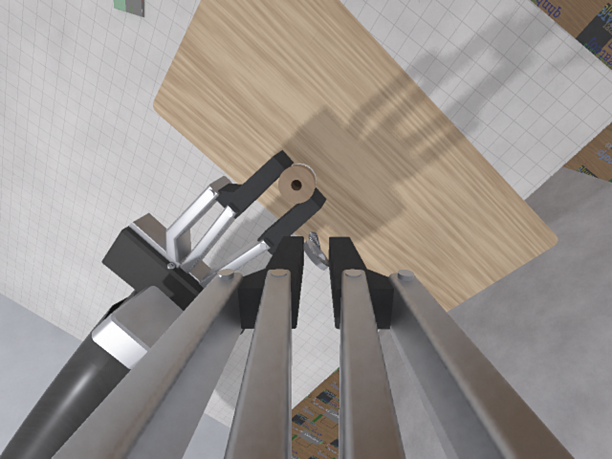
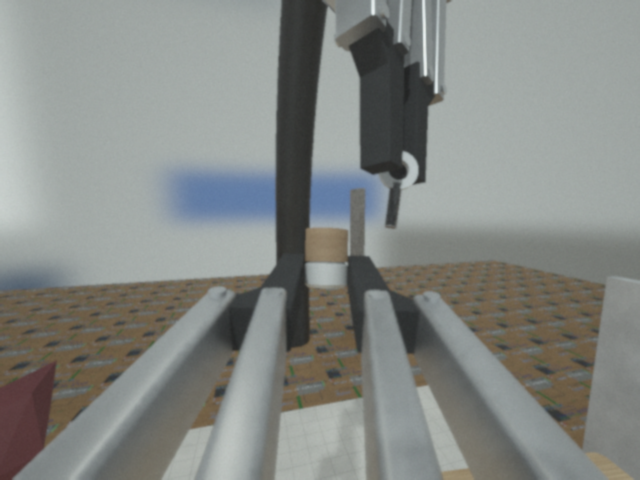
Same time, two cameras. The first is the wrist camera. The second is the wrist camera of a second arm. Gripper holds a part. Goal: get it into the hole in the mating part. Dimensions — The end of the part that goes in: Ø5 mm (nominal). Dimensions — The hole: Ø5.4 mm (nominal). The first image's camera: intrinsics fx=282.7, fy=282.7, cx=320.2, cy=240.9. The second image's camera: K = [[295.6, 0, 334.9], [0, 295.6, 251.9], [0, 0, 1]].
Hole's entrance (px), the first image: [296, 185]
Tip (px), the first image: [313, 235]
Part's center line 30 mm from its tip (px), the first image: [317, 262]
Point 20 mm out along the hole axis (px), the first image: [291, 191]
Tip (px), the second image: [390, 227]
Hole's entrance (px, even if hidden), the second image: [327, 230]
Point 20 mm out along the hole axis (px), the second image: [328, 183]
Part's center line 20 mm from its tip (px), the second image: [397, 177]
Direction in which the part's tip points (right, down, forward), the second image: [-0.15, 0.99, -0.08]
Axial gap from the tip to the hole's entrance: 0.4 mm
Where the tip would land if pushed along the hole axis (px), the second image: [390, 228]
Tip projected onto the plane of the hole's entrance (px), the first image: [313, 235]
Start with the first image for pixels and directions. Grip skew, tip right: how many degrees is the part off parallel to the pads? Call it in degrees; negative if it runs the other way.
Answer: -4.6
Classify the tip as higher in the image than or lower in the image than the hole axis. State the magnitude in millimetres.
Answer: Lower, 25.8 mm
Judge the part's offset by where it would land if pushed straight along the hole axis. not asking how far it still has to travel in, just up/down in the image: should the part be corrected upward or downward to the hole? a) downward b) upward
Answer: b
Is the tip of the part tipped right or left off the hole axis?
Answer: Left
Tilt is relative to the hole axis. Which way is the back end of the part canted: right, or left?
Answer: It's canted right.
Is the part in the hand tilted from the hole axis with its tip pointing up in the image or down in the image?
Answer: Up
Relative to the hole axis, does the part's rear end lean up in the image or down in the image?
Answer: Down
